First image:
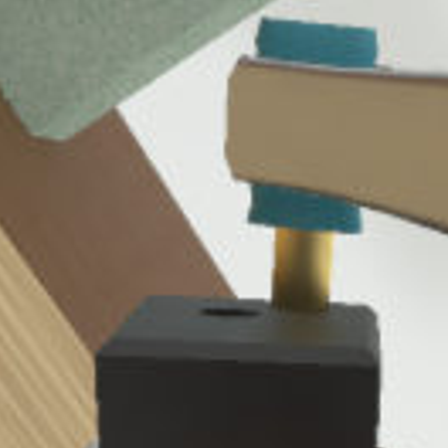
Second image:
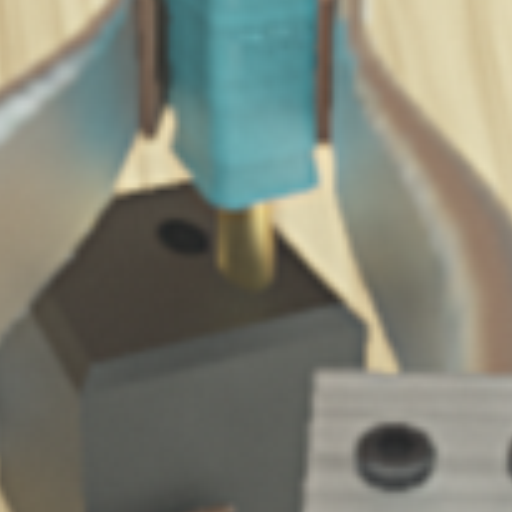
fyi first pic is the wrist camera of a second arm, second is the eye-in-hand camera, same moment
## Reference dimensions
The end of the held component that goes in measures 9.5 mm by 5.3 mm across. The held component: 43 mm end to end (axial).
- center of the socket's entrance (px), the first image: [229, 312]
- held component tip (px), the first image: [299, 308]
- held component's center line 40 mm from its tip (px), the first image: [317, 44]
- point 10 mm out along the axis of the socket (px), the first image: [229, 249]
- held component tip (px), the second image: [244, 269]
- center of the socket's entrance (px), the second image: [182, 237]
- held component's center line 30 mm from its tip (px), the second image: [242, 31]
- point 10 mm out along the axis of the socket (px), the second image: [181, 161]
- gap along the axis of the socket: 0.4 mm
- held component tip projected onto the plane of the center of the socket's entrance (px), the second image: [244, 272]
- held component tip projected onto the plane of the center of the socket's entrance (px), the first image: [299, 311]
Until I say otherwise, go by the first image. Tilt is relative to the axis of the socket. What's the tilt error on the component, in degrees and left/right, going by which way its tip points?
3° left
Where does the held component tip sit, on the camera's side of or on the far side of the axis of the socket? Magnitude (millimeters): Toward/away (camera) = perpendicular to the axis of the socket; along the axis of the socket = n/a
far side, 2.5 mm
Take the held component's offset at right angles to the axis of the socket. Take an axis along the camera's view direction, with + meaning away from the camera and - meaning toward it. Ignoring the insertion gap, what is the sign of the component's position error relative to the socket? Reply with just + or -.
+
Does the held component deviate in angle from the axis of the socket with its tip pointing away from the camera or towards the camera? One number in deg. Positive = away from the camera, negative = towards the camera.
2
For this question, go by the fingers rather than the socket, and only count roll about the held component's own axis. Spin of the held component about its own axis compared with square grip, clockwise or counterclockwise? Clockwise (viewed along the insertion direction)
counterclockwise
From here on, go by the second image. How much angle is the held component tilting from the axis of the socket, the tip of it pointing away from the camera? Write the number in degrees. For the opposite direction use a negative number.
3
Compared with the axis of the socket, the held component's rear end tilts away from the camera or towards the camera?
towards
